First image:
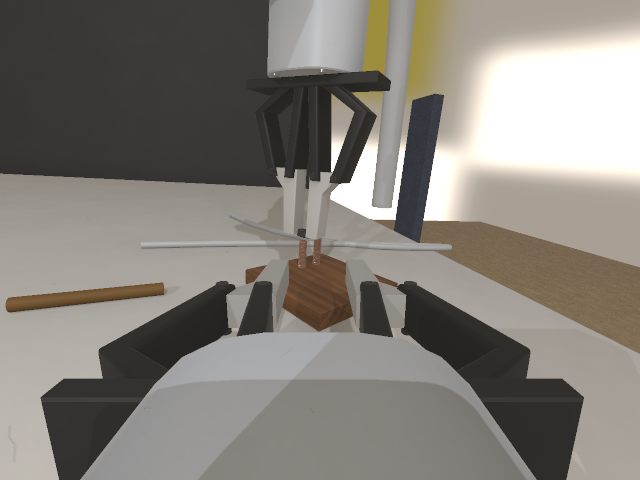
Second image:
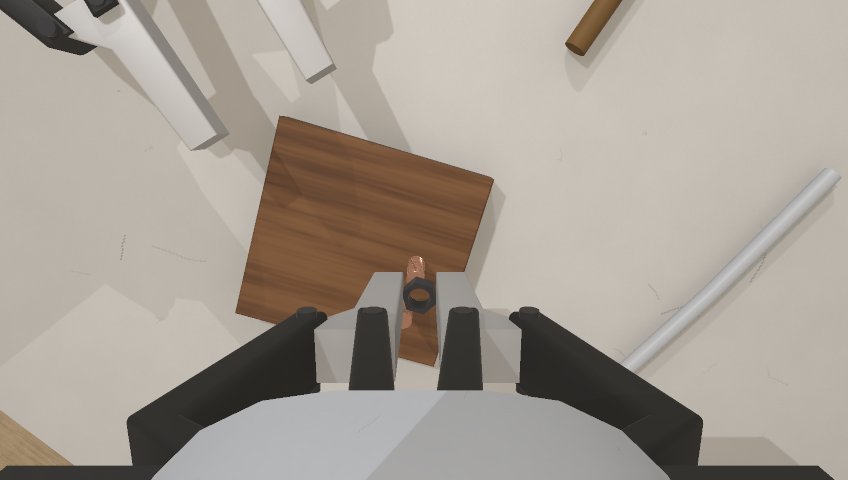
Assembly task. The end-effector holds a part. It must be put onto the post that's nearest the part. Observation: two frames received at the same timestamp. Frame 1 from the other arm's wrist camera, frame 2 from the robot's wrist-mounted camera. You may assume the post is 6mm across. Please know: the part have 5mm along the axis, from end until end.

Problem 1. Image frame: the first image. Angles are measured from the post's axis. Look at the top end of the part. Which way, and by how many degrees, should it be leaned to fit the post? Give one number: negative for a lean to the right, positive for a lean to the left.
+7°
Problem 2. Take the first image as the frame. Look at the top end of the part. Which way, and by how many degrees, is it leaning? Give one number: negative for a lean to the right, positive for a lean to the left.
-7°
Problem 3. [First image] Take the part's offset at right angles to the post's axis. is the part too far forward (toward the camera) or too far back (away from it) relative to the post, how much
too far back, 4 mm
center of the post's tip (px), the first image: (303,240)
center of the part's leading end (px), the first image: (304,236)
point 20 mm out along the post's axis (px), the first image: (305,213)
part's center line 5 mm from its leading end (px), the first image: (305,230)
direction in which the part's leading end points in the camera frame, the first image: [-0.19, 0.97, 0.18]
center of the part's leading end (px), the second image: (420,291)
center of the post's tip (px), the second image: (415,279)
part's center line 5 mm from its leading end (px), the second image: (419,298)
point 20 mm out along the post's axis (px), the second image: (414,300)
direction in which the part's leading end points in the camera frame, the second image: [0.06, -0.34, 0.94]
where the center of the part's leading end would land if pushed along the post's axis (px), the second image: (420,289)
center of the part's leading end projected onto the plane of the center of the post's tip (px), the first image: (304,239)
